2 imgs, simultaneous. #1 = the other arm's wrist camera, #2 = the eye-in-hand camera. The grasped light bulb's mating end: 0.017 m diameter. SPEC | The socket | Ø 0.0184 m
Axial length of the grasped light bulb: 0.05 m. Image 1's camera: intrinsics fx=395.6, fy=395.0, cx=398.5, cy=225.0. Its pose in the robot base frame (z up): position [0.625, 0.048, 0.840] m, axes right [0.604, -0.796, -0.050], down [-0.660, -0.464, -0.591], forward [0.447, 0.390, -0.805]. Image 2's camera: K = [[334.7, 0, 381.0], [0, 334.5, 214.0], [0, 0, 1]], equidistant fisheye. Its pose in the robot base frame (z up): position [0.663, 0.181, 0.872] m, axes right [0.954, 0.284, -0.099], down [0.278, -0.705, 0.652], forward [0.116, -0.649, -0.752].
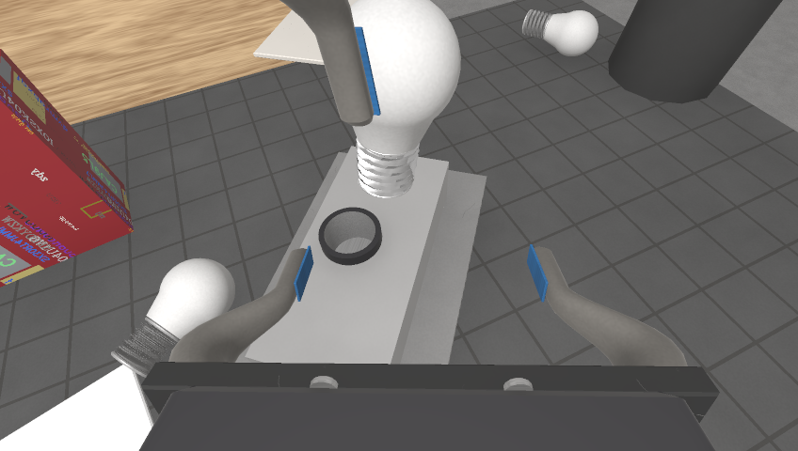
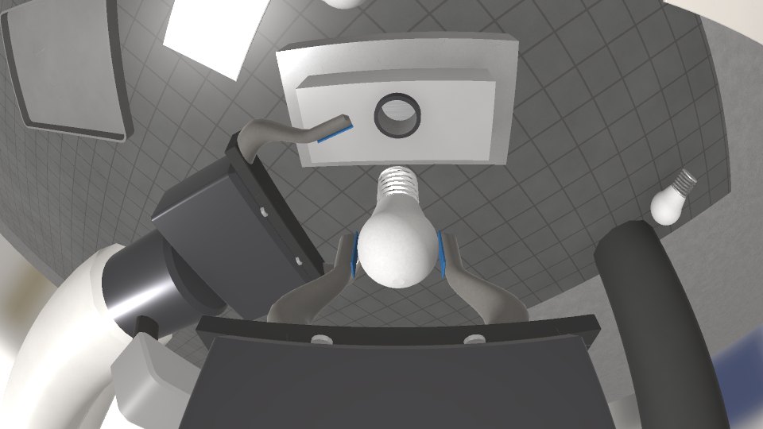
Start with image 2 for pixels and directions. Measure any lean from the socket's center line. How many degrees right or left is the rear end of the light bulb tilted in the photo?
5° right.
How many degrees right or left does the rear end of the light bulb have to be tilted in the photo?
5° left.
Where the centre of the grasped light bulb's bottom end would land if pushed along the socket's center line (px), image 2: (401, 145)
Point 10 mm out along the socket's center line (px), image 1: (345, 214)
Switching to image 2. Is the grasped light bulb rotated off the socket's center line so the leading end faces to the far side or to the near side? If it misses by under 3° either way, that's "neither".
Near side
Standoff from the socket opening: 30 mm
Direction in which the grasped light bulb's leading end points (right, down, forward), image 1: [-0.09, 0.61, 0.79]
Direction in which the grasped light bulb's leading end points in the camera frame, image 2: [0.03, -0.74, 0.67]
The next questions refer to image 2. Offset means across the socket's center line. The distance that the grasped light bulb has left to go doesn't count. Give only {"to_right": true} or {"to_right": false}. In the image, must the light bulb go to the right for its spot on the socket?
{"to_right": false}
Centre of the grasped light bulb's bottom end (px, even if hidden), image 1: (384, 178)
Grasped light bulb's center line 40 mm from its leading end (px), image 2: (398, 258)
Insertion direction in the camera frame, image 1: [0.05, 0.59, 0.81]
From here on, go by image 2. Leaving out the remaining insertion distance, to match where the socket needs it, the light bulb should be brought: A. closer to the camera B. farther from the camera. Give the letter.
A
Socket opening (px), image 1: (349, 231)
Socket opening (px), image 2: (397, 117)
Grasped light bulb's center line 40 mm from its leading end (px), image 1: (396, 44)
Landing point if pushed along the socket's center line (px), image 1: (391, 237)
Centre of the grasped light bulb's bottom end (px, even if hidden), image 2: (397, 180)
